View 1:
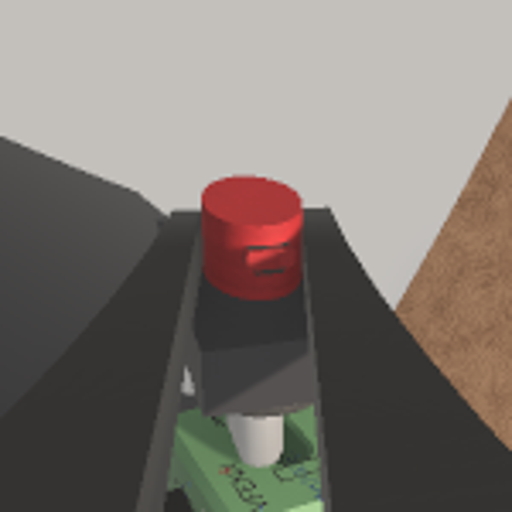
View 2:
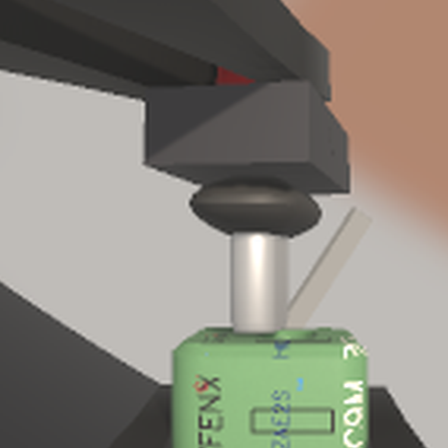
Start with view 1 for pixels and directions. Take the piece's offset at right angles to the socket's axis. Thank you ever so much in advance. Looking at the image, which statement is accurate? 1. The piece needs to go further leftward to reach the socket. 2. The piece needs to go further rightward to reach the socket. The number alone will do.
2

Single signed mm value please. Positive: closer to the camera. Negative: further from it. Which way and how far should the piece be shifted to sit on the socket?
-3

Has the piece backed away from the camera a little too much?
No

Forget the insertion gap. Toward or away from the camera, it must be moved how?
Away from the camera

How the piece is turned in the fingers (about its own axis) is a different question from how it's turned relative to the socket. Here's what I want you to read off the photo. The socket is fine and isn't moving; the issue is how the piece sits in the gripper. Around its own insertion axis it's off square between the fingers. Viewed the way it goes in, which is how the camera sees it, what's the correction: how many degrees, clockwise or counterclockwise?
15 degrees clockwise

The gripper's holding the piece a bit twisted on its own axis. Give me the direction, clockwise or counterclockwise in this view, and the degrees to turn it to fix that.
Clockwise, 15°

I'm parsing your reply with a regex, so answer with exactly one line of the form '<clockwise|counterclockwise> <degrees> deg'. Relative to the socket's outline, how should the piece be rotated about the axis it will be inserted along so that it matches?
counterclockwise 11 deg
